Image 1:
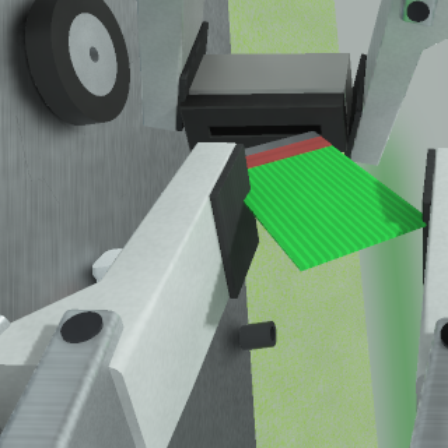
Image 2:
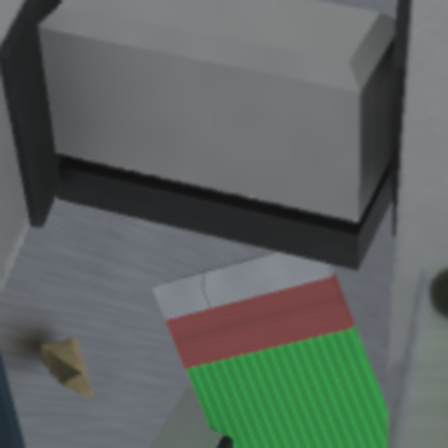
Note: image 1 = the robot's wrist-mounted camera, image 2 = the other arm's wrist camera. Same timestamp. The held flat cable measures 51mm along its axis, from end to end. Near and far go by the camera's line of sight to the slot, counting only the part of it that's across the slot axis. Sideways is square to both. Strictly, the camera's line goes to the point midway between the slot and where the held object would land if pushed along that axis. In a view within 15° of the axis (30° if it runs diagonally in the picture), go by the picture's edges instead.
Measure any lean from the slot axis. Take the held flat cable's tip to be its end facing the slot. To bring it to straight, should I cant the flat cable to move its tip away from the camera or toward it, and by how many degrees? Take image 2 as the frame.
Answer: Tip toward the camera, 28°
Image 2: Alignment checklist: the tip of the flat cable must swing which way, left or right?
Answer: right
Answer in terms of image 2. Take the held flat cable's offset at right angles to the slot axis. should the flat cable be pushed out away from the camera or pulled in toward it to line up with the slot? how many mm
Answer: pushed out away from the camera, 2 mm
